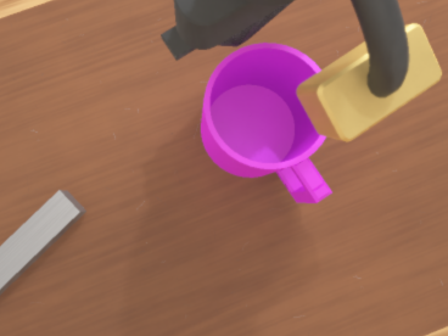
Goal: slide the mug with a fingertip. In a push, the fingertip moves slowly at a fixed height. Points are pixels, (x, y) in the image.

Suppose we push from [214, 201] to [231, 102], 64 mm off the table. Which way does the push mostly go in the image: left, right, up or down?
up

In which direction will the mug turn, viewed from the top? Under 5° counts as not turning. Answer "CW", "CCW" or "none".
CW
